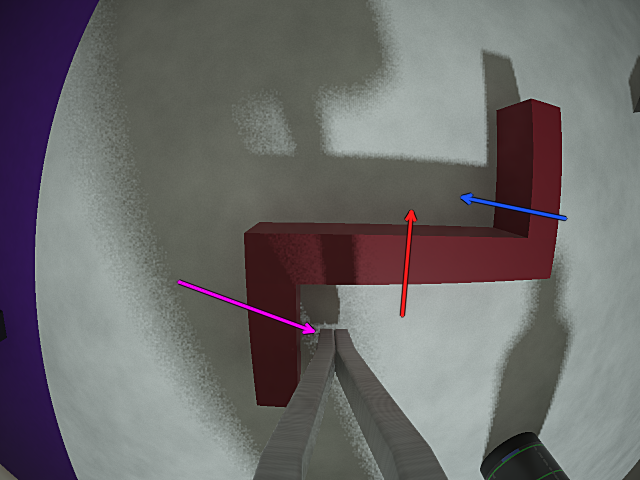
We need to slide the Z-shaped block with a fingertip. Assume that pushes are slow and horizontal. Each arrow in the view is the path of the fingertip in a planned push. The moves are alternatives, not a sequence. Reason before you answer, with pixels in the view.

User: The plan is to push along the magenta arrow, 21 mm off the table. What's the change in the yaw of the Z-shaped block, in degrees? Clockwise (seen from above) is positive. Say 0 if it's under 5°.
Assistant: Center of mass: [414, 251]
Path: [179, 281] to [312, 331]
Looking along the push, its line passes 54 mm right of the center of mass.
Pushing on the right turns it counterclockwise.
Answer: -12

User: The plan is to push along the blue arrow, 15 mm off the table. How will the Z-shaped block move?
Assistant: Center of mass: [414, 251]
Path: [565, 218] to [462, 197]
Looking along the push, its line passes 30 mm right of the center of mass.
Pushing on the right turns it counterclockwise.
Answer: It slides, and turns counterclockwise by about 10° (seen from above).
